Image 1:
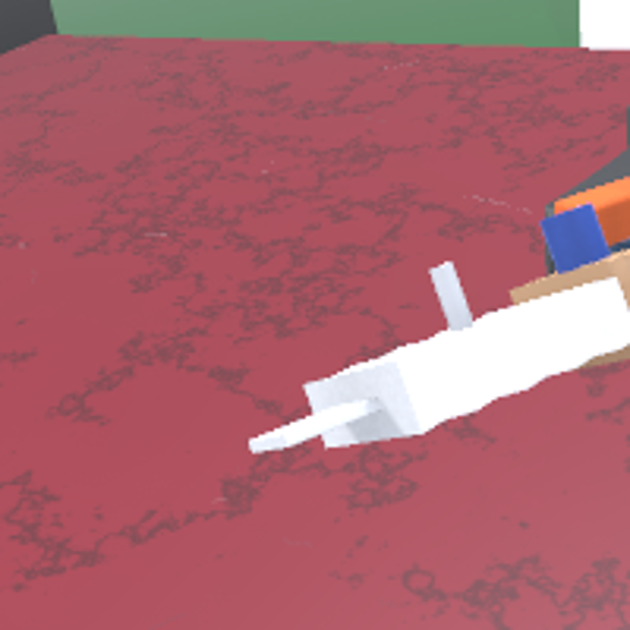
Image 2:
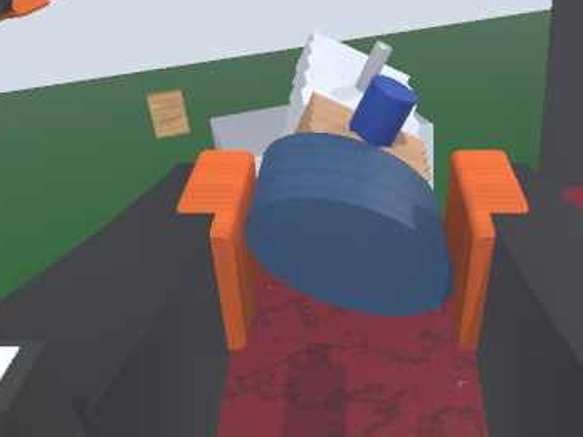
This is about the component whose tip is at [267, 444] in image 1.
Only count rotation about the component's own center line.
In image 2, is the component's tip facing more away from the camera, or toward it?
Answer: Away
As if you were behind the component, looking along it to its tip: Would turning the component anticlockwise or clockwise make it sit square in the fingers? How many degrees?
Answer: Anticlockwise, 25°
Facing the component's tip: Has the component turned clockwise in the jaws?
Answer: No
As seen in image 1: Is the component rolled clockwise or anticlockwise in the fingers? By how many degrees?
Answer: Anticlockwise, 25°
